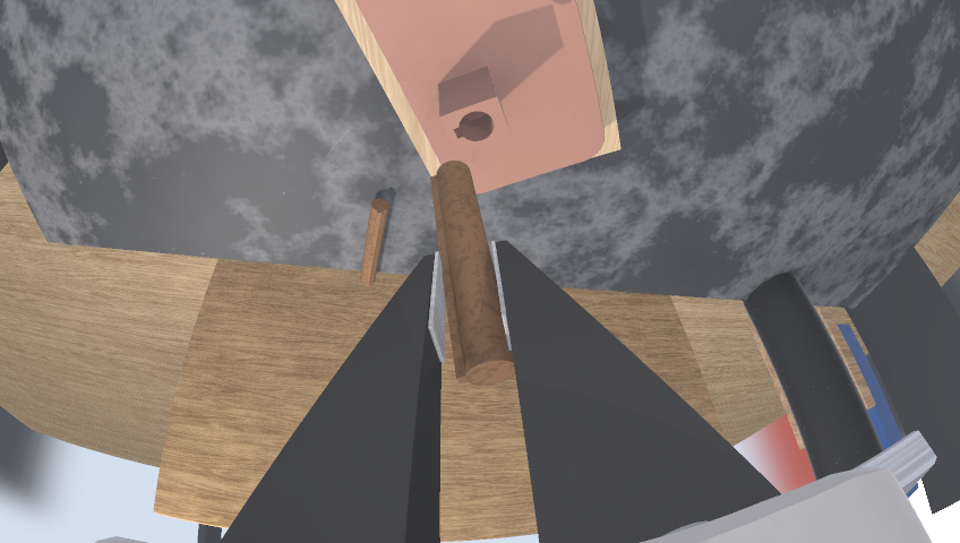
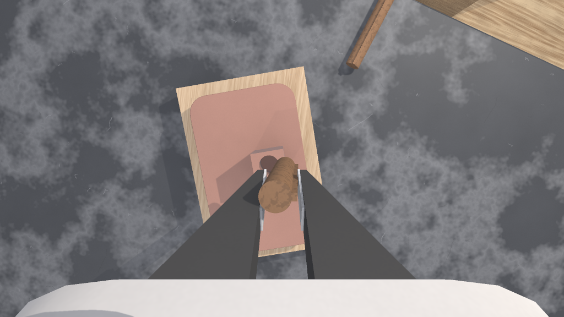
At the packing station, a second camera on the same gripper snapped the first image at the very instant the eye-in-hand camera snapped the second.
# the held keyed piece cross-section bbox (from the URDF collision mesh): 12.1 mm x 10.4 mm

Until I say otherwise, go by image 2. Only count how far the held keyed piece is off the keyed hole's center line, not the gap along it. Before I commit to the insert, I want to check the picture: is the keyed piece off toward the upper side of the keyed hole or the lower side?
It's off toward the upper side in the picture.
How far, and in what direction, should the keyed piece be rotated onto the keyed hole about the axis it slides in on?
10 degrees counterclockwise
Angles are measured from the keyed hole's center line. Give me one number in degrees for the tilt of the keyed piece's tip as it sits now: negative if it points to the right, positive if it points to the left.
-3°
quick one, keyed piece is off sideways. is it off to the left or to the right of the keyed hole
to the right
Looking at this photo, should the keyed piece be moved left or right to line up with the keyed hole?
It should be moved left.
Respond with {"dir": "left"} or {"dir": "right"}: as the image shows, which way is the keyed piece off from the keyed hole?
{"dir": "right"}
